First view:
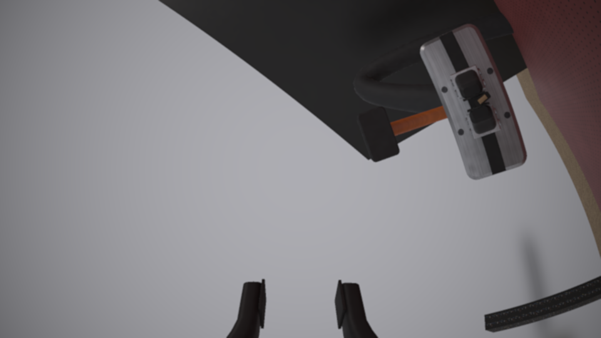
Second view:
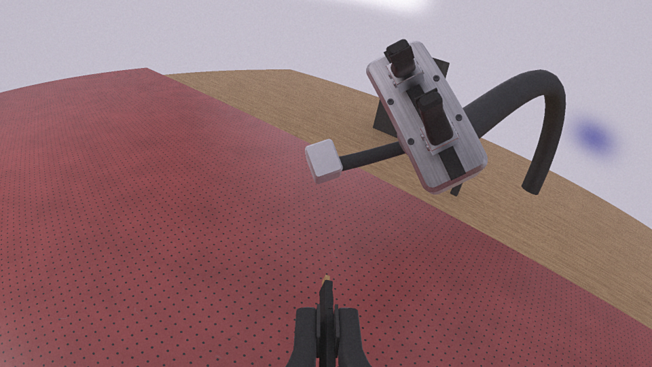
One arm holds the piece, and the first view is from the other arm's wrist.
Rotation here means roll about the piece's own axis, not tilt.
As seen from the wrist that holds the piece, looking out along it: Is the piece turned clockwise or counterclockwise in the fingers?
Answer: Clockwise
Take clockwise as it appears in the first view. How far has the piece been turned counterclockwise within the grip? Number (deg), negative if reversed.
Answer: 17
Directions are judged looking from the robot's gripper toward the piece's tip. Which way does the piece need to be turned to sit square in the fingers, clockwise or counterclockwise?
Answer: Counterclockwise
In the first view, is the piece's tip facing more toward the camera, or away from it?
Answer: Toward
